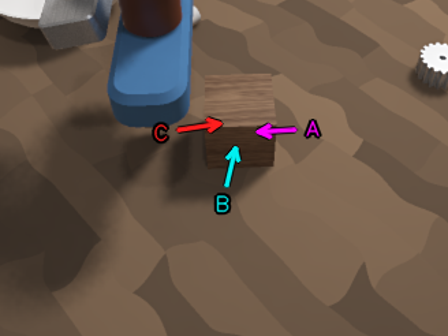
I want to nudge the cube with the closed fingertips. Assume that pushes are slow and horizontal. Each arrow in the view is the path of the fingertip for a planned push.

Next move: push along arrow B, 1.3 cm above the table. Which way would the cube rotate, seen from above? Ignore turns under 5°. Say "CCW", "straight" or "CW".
straight
